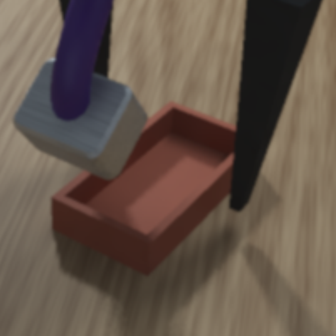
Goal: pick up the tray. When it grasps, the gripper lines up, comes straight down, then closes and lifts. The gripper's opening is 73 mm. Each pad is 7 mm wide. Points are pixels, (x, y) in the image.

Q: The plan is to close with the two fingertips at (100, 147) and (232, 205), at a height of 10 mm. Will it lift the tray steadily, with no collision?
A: Yes
